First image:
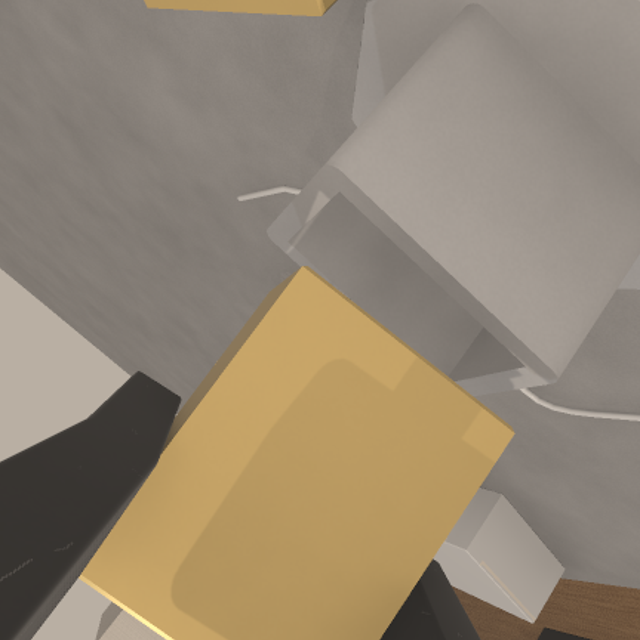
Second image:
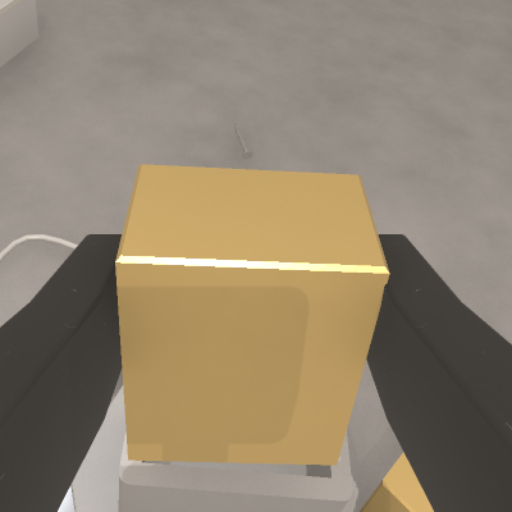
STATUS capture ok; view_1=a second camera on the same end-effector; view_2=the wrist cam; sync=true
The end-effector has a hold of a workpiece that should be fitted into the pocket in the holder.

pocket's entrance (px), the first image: (397, 299)
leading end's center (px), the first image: (383, 352)
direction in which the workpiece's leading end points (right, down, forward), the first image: [0.59, -0.79, 0.15]
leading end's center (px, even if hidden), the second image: (233, 406)
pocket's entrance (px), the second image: (239, 411)
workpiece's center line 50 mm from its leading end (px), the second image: (247, 262)
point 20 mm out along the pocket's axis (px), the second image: (250, 375)
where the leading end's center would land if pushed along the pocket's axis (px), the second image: (227, 430)
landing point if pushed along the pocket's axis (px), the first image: (420, 303)

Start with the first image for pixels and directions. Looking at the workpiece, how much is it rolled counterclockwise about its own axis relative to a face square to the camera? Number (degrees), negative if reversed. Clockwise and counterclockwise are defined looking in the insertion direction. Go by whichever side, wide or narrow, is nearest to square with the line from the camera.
-14

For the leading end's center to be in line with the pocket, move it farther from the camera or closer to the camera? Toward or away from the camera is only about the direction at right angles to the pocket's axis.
farther

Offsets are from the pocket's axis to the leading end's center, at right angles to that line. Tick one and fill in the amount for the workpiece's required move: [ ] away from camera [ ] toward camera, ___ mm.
Away from camera, 4.4 mm

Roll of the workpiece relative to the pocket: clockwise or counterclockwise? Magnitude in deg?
counterclockwise, 1°

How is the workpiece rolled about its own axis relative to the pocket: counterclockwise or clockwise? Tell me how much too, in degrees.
counterclockwise, 1°

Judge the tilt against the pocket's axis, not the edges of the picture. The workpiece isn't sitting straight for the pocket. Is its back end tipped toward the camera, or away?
Away

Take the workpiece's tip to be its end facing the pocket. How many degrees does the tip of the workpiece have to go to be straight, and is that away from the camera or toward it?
8°, away from the camera

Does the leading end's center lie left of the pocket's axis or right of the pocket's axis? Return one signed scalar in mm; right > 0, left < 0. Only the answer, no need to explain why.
+4.4

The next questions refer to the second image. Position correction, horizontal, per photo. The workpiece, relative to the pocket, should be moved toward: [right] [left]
Right

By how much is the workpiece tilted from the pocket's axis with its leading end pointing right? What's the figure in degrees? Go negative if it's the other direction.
+6

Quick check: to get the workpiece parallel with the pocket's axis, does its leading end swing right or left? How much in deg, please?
left, 6°
